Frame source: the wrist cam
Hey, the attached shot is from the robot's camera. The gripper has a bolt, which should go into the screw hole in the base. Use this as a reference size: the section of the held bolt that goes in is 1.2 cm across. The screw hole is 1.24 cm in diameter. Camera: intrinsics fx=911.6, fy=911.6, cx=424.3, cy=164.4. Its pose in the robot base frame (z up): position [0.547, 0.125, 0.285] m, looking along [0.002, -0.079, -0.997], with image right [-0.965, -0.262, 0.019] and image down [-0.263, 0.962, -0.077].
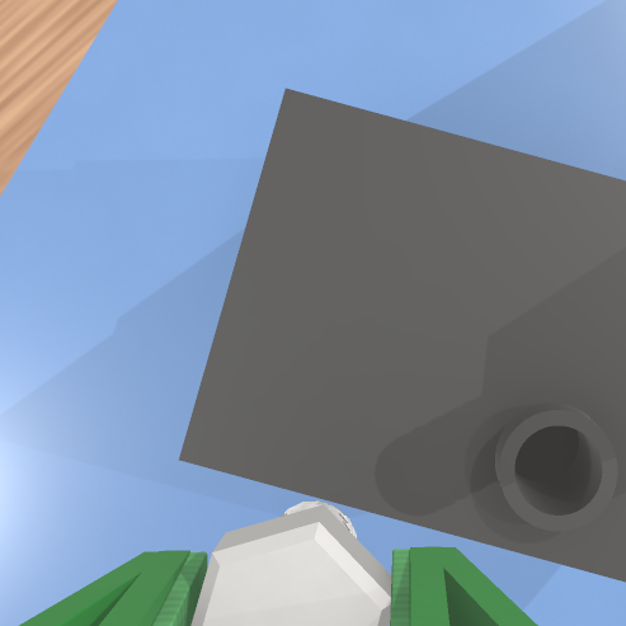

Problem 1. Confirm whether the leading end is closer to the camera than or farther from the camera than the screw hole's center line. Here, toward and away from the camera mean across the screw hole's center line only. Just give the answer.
farther

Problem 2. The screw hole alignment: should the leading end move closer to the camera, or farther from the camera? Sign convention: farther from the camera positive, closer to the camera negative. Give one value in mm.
-4

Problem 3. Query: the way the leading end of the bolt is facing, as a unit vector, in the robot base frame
[0.01, 0.08, -1.00]

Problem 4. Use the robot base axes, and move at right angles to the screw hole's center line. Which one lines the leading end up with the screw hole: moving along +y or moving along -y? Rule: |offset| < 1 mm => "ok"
-y

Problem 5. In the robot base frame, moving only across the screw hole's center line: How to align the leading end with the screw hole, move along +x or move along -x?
-x

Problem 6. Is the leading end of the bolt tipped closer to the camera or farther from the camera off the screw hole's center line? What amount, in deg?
4.2° farther

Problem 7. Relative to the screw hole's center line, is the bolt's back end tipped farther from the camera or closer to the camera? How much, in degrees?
4.2° closer

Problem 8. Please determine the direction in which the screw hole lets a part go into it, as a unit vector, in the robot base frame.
[0.00, 0.00, -1.00]
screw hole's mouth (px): (558, 470)
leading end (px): (313, 545)
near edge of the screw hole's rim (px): (552, 425)
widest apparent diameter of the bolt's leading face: 91 px
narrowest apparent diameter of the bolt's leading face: 85 px
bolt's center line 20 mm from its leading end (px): (300, 591)
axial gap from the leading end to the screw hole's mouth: 6 mm
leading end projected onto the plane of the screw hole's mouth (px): (317, 532)
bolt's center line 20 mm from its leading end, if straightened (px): (294, 606)
